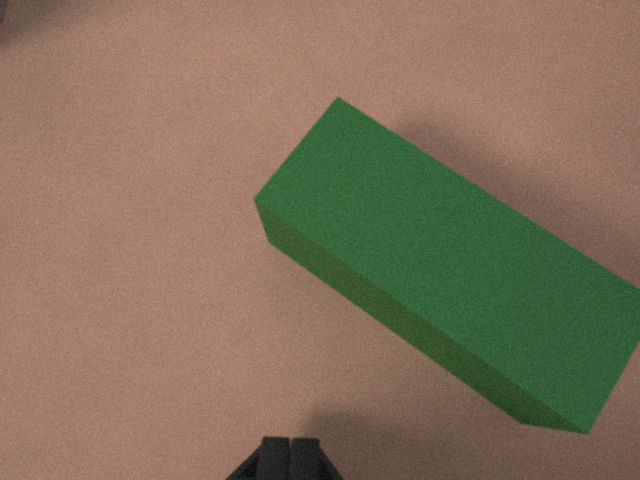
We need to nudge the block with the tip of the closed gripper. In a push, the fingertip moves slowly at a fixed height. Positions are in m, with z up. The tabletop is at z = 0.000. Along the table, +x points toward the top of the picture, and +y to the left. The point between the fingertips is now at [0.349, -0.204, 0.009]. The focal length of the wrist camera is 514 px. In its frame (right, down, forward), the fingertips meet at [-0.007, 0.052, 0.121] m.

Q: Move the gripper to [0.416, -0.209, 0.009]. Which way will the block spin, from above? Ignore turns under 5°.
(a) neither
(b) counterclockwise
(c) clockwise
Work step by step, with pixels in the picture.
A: The push goes from [290, 461] to [313, 196].
In the picture, it goes mostly up.
The center of mass is at [433, 267]. Projected to the push's height, it's at [426, 275].
The push's line passes left of the center of mass.
Pushing up, left of the center of mass, turns it clockwise.
Answer: c
